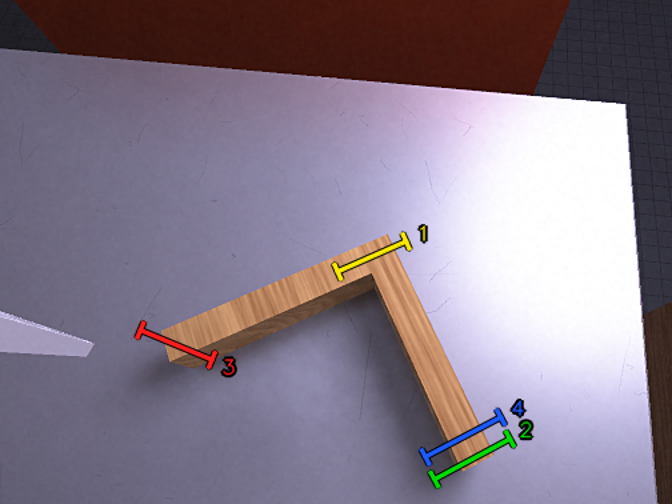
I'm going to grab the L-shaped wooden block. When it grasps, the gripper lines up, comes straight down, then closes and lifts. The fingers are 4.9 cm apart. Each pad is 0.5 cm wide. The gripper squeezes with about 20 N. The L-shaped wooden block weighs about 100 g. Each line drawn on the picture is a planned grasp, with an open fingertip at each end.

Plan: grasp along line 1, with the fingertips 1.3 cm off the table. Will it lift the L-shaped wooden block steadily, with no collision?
No.
